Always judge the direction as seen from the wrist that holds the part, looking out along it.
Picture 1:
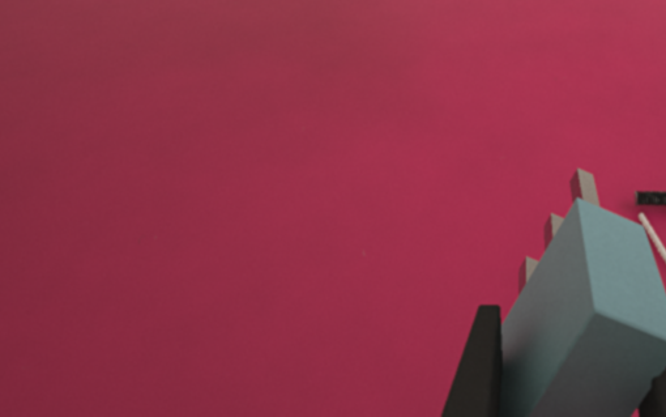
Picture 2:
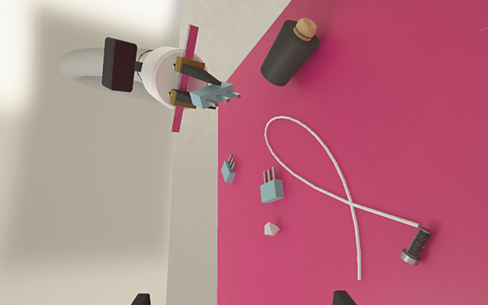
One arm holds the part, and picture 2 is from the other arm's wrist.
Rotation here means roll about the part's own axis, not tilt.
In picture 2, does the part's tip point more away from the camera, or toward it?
Toward

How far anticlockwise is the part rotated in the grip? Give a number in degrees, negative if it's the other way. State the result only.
-28
